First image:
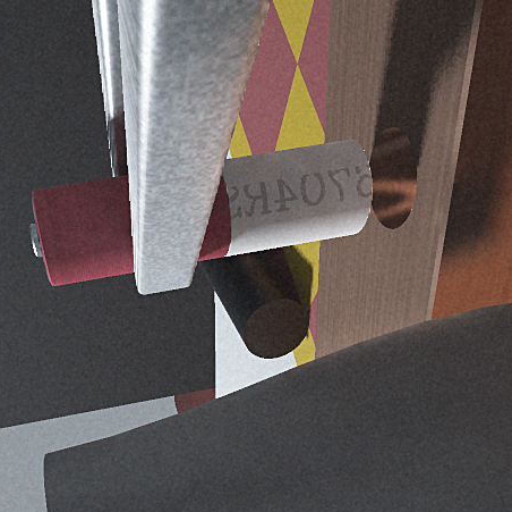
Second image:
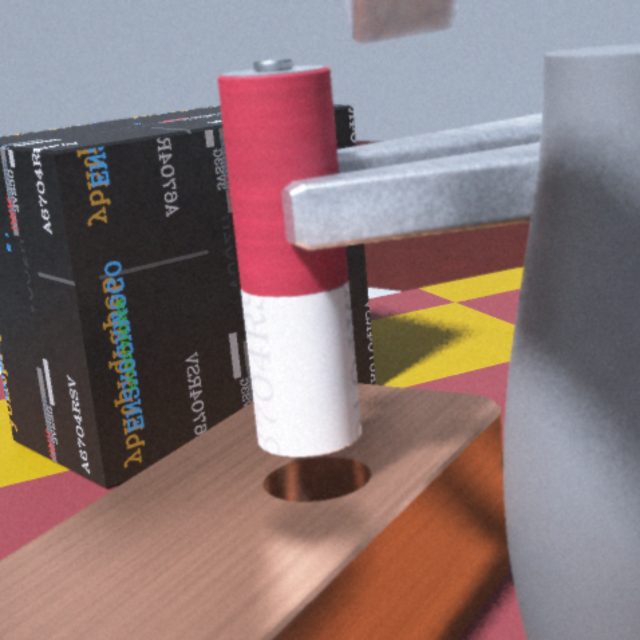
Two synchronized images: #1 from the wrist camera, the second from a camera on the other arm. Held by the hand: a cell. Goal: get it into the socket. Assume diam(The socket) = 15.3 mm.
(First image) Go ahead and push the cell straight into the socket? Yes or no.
Yes. It's lined up and straight, so guide it straight in.
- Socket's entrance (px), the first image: (390, 179)
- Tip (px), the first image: (352, 187)
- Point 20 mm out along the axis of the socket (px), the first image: (269, 199)
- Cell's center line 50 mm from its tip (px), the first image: (41, 239)
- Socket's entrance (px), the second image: (317, 478)
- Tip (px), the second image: (310, 438)
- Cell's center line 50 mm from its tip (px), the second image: (273, 70)
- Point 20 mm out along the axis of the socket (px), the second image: (303, 342)
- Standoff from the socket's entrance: 6 mm
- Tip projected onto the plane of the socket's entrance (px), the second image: (314, 479)
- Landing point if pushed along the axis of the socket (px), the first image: (389, 181)
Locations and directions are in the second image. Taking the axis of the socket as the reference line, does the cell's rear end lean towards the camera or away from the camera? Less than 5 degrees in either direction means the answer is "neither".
neither
